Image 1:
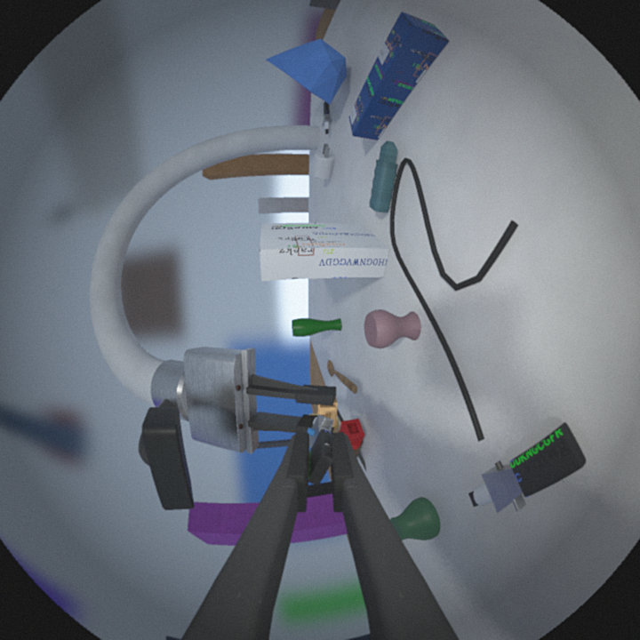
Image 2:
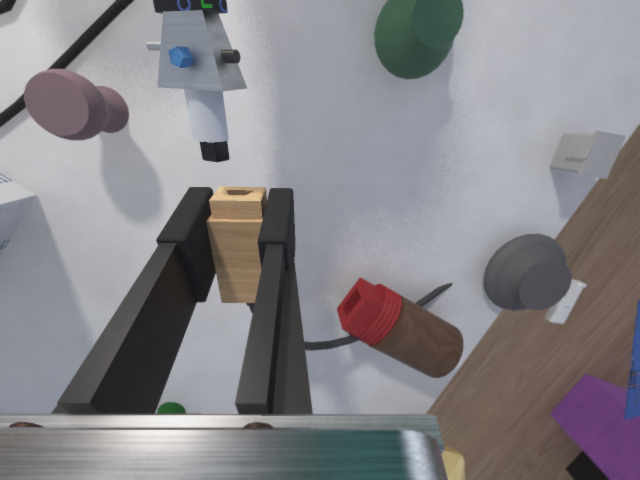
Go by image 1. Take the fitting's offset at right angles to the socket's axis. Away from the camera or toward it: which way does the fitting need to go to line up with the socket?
away
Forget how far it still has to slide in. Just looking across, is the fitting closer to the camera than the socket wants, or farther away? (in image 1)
closer
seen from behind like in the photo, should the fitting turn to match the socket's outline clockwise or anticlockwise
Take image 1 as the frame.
anticlockwise
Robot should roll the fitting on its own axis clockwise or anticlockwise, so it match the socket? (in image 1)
anticlockwise
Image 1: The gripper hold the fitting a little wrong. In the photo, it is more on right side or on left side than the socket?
Left side
